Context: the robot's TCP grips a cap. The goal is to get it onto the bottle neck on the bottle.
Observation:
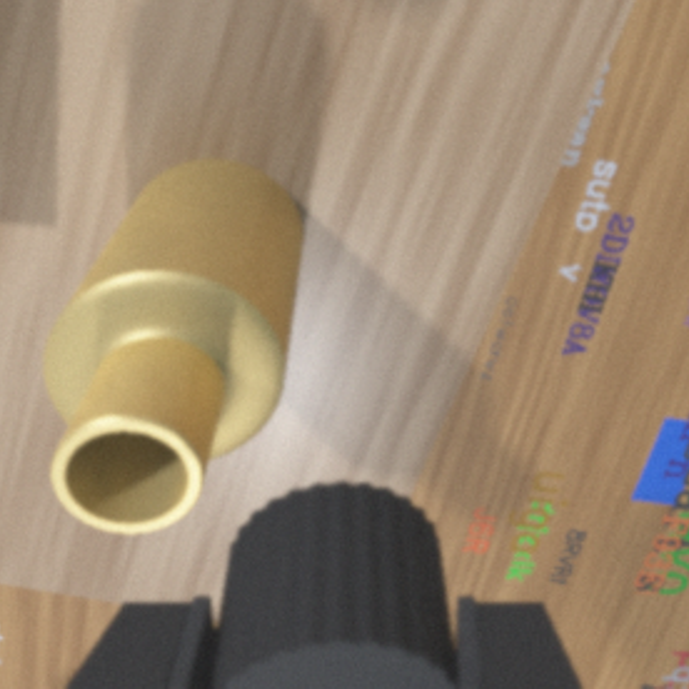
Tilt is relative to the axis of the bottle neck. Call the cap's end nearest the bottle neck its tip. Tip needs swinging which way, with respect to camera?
Away from the camera.
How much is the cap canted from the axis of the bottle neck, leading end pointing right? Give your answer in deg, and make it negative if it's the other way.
-1
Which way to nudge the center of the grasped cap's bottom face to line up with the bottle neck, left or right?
Left
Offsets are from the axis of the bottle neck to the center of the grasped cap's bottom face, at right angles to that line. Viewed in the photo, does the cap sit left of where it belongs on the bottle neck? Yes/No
No
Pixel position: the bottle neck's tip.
[127, 478]
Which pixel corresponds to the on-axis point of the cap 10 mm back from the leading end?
[334, 644]
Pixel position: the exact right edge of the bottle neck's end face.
[199, 486]
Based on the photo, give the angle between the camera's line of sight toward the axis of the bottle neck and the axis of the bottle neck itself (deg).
49 degrees
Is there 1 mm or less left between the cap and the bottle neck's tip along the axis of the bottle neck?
No
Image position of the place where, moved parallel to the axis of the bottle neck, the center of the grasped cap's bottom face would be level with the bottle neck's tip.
[337, 496]
